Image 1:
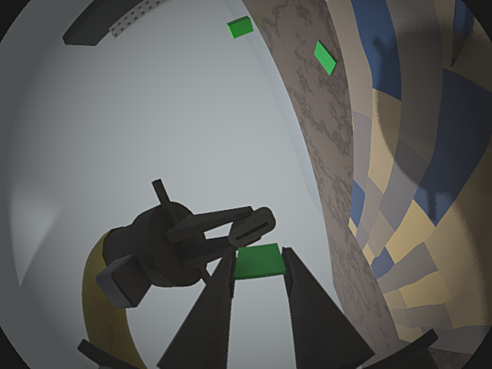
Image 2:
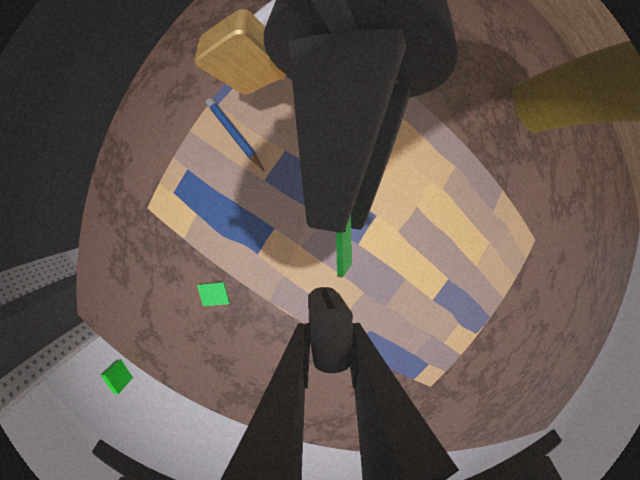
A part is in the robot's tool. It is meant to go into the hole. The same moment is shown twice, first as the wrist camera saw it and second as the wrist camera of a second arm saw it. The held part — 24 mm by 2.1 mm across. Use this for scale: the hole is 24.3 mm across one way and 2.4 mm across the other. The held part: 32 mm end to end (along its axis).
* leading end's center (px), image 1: (258, 246)
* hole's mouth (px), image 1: (251, 231)
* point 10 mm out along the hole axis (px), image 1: (252, 237)
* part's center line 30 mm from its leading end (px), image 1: (260, 273)
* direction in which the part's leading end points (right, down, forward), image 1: [0.03, -0.10, 0.99]
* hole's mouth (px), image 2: (326, 297)
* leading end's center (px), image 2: (345, 270)
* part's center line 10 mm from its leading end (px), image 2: (344, 243)
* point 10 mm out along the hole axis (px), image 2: (326, 271)
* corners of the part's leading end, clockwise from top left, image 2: (347, 264), (352, 264), (343, 277), (337, 277)
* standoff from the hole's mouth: 10.1 mm
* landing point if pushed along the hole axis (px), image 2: (345, 295)
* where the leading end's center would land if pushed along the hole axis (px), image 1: (257, 240)
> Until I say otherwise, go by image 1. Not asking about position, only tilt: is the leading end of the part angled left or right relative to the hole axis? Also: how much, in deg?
0°
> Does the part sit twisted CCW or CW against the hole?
It sits twisted 21° CW.
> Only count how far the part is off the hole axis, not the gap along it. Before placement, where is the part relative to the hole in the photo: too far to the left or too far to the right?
It's too far to the right.
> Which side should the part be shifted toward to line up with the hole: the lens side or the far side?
the lens side
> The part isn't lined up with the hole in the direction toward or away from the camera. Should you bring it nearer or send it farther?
Nearer
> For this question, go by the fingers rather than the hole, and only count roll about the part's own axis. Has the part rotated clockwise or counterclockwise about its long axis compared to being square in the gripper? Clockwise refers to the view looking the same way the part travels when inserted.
counterclockwise
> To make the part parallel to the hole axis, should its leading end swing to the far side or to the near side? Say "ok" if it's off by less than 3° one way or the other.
ok
